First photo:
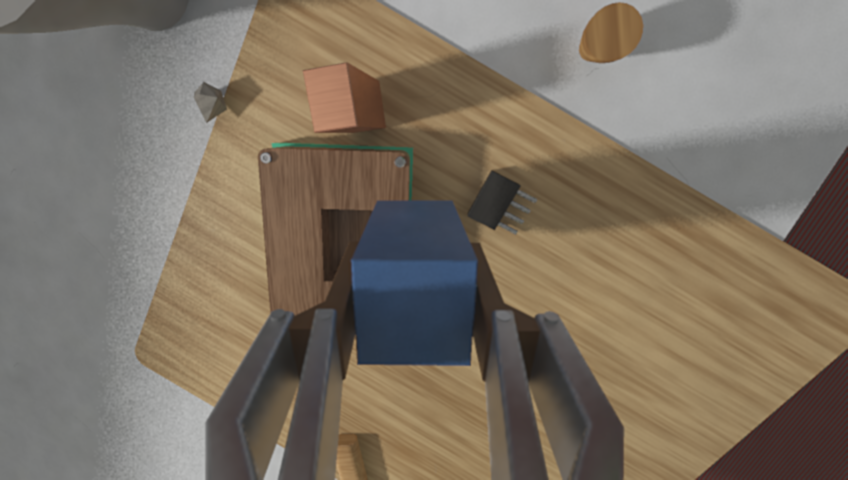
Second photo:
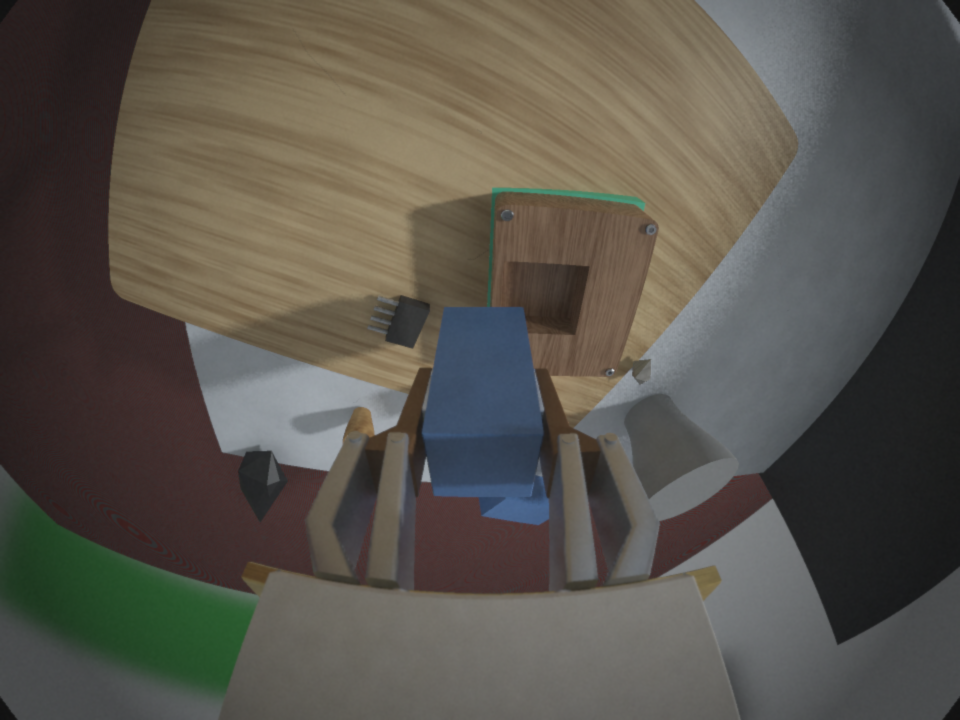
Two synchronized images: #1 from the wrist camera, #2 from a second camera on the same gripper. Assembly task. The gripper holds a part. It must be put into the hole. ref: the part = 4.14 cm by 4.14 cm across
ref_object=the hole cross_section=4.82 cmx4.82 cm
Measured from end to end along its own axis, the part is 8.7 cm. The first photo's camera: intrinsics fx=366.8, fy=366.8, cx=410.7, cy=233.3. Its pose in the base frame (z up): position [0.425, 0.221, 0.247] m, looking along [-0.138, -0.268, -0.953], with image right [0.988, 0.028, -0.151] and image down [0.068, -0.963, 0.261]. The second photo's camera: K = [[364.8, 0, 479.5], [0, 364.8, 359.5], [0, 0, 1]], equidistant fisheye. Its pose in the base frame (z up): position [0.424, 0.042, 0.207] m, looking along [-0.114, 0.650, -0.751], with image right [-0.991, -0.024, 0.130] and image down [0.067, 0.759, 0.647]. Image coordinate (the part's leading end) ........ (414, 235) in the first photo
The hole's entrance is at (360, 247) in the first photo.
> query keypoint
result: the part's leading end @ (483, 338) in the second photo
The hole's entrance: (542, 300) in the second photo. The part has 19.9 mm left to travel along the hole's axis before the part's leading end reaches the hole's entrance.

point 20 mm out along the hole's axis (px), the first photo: (355, 257)
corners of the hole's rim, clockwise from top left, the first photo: (321, 208), (399, 211), (397, 283), (323, 281)
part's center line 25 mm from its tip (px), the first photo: (414, 251)
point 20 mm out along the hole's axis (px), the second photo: (547, 319)
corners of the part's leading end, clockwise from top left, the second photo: (445, 307), (522, 307), (517, 367), (449, 366)
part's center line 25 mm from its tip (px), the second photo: (483, 367)
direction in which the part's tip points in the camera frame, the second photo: [0.01, -0.61, 0.79]
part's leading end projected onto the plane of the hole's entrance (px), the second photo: (483, 318)
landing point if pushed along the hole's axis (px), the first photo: (414, 227)
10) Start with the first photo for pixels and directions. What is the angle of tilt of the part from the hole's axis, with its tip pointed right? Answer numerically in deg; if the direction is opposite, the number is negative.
-1
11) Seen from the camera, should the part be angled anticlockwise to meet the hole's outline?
No
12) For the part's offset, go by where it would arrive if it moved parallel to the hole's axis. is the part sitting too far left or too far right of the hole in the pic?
too far right
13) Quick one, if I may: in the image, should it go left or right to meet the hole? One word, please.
left
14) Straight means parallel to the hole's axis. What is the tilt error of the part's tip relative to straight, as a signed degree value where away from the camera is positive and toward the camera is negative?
-3°
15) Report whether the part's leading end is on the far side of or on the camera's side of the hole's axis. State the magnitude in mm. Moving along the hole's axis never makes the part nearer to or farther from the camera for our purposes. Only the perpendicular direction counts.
camera's side, 21.8 mm
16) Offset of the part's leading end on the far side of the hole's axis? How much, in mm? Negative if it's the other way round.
-21.8
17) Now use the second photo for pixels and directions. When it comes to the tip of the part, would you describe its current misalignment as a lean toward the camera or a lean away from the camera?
Away
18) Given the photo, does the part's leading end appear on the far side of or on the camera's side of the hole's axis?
far side
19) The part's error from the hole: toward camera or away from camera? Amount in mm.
Away from camera, 8.2 mm.
